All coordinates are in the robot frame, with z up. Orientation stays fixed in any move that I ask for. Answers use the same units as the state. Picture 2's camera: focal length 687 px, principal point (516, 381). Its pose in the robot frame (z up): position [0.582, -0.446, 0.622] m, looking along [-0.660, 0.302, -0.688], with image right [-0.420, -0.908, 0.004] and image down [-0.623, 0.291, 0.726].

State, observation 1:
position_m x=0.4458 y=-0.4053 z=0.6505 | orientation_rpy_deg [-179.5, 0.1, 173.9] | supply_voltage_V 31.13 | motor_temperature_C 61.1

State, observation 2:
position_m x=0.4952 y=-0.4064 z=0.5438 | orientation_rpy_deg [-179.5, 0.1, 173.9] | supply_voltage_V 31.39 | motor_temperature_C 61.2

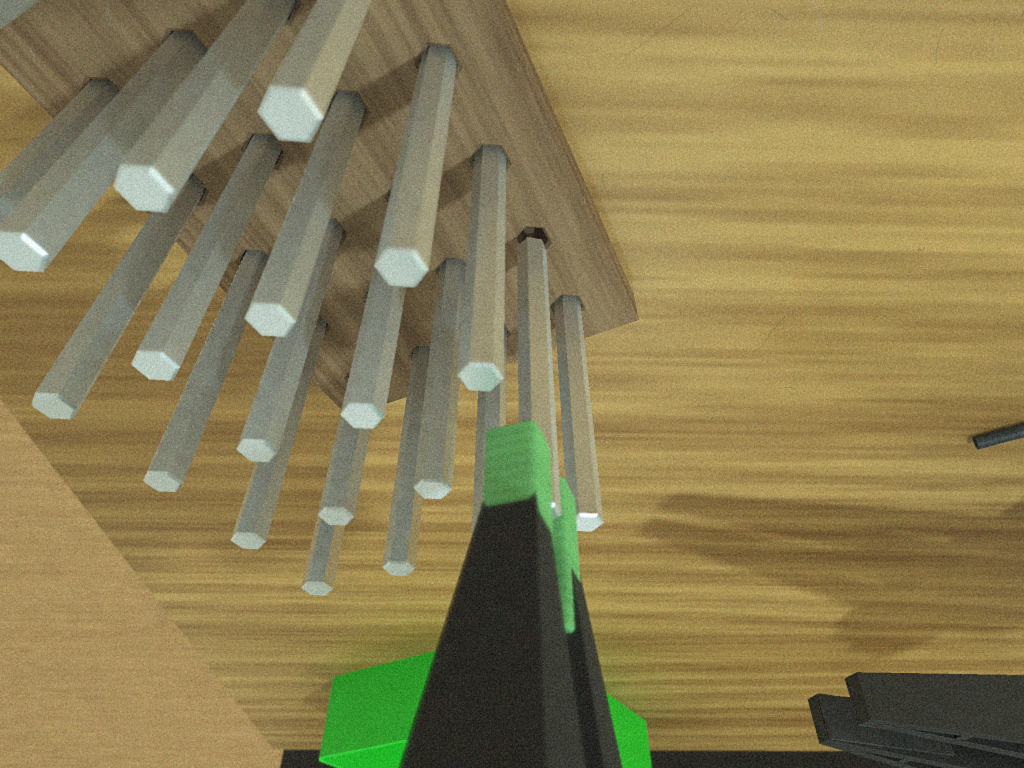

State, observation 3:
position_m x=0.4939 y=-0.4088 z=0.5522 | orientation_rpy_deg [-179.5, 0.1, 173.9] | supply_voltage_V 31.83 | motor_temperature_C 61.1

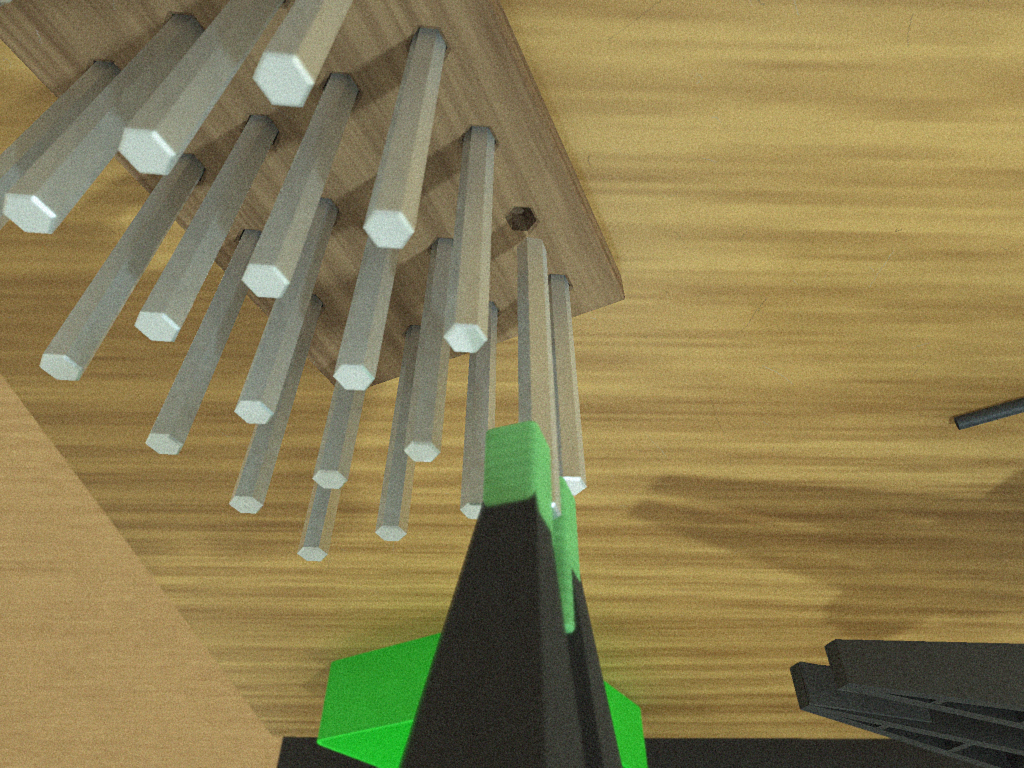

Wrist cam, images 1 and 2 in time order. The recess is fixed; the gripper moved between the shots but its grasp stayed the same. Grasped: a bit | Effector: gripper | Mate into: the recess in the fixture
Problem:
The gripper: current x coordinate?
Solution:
0.4939 m
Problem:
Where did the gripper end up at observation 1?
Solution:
x=0.4458 y=-0.4053 z=0.6505
